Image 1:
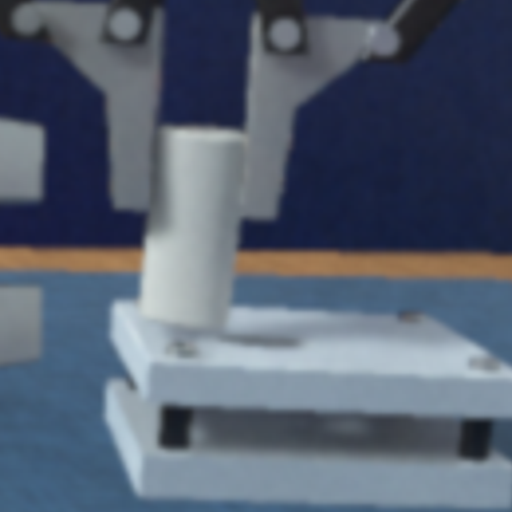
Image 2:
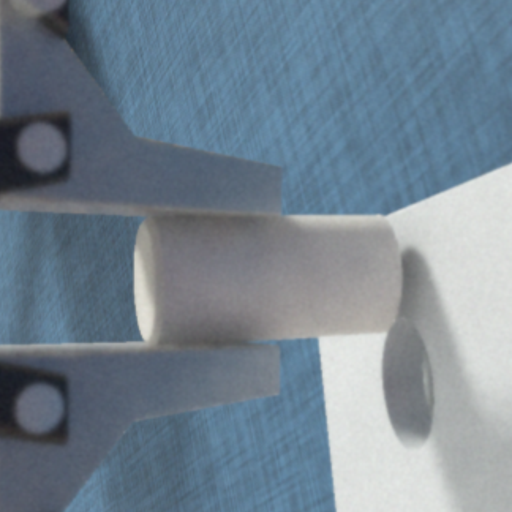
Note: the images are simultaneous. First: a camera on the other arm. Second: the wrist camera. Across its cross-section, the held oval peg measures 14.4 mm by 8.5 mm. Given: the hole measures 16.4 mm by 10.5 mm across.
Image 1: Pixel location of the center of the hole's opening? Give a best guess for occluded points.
(266, 341)

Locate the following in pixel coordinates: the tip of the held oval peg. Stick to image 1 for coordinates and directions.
(183, 322)

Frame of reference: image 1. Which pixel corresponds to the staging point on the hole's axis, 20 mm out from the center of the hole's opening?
(276, 218)

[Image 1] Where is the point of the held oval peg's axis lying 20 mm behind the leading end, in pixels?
(196, 199)

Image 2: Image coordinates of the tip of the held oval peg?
(386, 274)

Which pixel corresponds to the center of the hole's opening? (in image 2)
(407, 384)

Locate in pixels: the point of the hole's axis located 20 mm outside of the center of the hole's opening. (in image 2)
(264, 393)

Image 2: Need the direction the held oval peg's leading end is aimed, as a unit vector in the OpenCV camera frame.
[0.89, -0.03, 0.45]

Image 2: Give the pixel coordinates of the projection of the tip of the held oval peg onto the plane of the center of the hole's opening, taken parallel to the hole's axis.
(401, 274)

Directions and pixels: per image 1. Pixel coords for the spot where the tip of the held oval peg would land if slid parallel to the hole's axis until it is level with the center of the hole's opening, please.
(182, 336)

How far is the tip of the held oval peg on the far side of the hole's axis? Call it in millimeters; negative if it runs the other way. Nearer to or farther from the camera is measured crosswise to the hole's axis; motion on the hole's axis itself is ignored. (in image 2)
0

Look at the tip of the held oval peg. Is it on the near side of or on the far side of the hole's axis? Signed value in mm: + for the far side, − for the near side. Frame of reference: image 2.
0

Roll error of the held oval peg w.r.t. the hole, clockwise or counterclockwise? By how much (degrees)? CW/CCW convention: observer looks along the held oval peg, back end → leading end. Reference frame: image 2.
11° clockwise

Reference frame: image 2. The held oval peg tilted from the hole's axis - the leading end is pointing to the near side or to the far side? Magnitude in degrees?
4° to the near side

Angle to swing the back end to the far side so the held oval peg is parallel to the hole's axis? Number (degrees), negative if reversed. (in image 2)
-4

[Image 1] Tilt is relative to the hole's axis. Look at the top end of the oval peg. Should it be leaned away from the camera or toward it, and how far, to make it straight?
Away from the camera, 4 degrees
